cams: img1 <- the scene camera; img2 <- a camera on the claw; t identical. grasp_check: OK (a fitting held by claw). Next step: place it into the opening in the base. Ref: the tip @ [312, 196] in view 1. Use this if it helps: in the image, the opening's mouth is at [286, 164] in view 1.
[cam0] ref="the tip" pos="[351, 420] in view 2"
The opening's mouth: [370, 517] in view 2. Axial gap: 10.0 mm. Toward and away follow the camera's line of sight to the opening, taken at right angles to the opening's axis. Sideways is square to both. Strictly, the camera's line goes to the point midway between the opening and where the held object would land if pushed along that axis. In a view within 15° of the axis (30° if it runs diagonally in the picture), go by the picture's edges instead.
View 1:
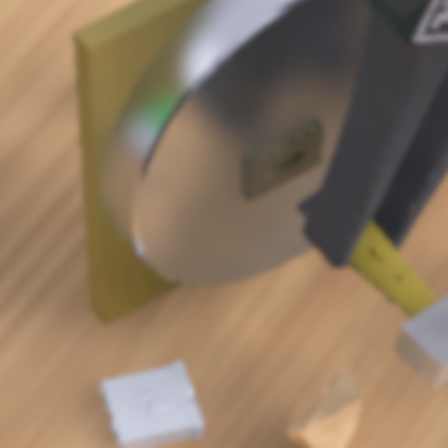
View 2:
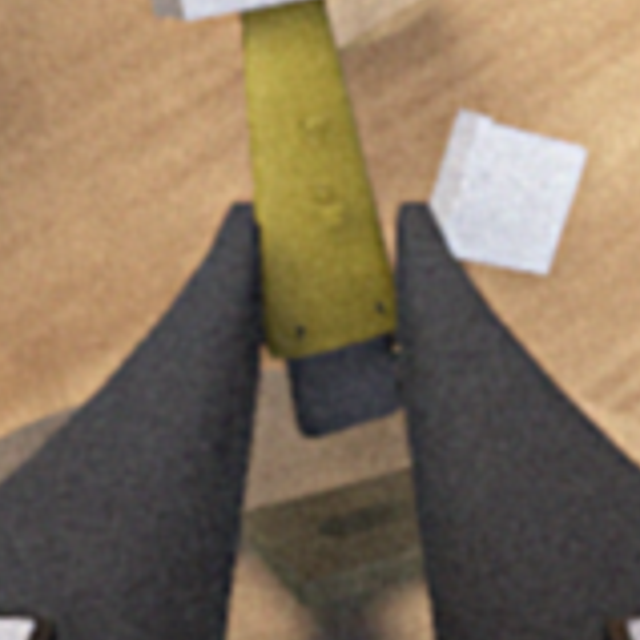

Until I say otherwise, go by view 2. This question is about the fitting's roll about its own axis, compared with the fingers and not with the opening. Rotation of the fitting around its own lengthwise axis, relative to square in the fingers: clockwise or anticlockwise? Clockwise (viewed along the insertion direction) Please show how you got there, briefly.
Across its tip, its midline runs from [302, 436] to [399, 405]
Square in the fingers, that would run from [298, 428] to [404, 412]
So it's rolled about 23° anticlockwise
So: anticlockwise
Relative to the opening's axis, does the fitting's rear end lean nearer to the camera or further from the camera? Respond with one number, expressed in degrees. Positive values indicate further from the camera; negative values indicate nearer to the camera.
5
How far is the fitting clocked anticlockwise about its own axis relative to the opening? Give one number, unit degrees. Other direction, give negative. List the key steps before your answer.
Across its tip, its midline runs from [302, 436] to [399, 405]
Matched to the opening, that would run from [303, 437] to [397, 404]
So it's rolled about 4° clockwise
So: -4
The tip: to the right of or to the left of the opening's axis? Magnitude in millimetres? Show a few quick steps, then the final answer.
Tip at [351, 420], opening at [370, 517]
Gap along the axis ≈ 10.0 mm
Pushed straight in, it lands at [350, 506]
Its miss has a component of 20.4 px to the left
Scale that way ≈ 9.96 px/mm
Offset = 20.4 / 9.96 = 2.0 mm
So: left, 2.0 mm
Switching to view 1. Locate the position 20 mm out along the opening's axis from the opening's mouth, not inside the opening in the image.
[335, 216]
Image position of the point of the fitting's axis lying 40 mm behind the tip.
[424, 310]
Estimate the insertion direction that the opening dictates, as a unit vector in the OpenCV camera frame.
[-0.54, -0.62, 0.57]
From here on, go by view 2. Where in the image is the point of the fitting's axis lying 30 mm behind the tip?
[302, 124]
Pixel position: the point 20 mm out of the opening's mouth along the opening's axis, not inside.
[373, 337]
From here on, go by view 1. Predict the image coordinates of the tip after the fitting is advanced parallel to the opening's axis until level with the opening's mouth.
[288, 170]
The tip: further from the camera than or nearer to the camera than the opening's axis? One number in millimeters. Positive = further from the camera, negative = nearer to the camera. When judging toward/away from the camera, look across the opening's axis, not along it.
2.9
